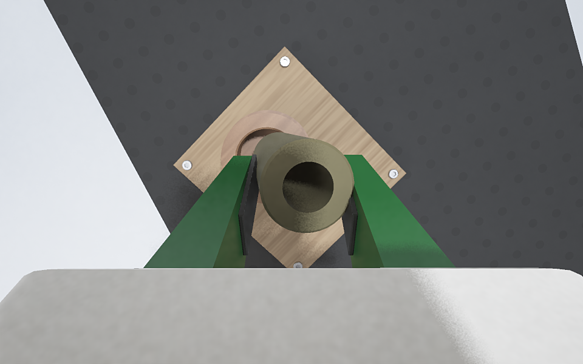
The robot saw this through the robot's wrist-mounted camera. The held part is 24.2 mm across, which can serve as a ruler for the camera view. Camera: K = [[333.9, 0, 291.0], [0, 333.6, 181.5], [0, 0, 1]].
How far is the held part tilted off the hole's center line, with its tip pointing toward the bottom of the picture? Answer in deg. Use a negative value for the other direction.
0

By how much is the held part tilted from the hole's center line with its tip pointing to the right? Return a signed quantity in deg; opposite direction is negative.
-5

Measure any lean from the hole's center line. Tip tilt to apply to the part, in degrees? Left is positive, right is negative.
-5°
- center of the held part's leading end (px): (279, 158)
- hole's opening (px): (266, 159)
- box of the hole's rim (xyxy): [236, 129, 296, 188]
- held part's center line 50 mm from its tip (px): (294, 173)
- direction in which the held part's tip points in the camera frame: [-0.14, -0.17, 0.98]
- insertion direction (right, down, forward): [-0.04, -0.17, 0.98]

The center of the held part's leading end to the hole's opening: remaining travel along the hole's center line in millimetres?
Unclear from nearly end-on: probably 0 to 11 mm. A look from the side would settle it.
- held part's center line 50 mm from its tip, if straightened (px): (279, 174)
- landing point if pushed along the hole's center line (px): (279, 157)
